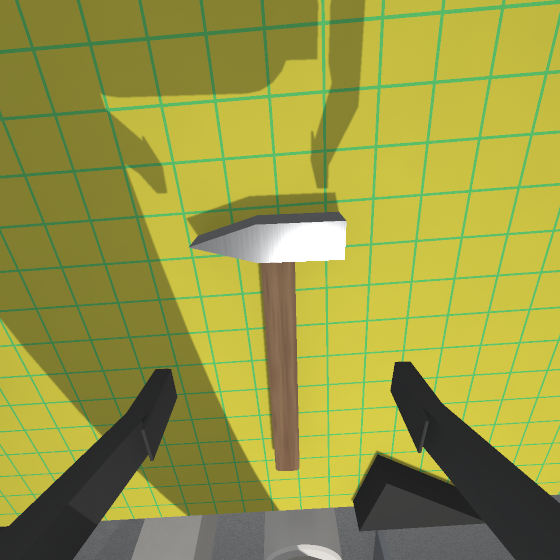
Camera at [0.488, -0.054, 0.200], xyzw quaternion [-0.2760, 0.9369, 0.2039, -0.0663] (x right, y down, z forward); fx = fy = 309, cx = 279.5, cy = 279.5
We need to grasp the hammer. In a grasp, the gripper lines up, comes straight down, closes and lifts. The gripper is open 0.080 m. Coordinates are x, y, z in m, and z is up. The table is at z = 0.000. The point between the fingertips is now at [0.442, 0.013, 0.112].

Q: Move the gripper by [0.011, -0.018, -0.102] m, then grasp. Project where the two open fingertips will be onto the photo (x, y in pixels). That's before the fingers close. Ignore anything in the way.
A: [218, 242] and [343, 238]

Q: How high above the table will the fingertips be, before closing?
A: 0.010 m

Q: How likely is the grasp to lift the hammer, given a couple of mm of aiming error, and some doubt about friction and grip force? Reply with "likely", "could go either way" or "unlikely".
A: unlikely
